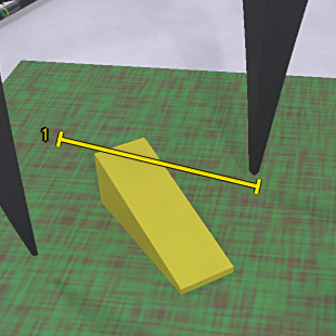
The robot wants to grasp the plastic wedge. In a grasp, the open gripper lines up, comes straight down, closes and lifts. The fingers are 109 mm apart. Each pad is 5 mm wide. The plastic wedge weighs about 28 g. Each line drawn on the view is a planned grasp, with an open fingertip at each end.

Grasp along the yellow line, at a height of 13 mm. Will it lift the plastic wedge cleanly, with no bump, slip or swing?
No
